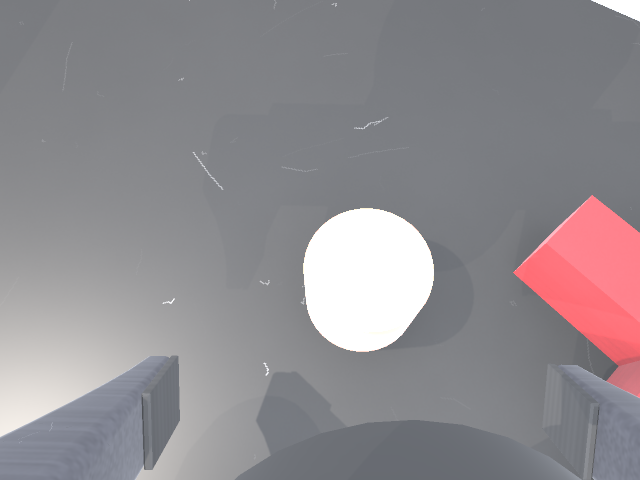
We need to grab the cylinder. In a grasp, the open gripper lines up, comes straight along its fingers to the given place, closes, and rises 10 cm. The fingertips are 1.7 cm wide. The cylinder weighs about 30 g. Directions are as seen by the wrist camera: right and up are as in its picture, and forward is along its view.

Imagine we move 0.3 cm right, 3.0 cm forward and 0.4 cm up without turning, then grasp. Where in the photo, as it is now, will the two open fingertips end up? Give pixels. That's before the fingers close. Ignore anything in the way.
[216, 344] and [510, 351]

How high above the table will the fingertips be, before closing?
1.4 cm

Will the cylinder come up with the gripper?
No
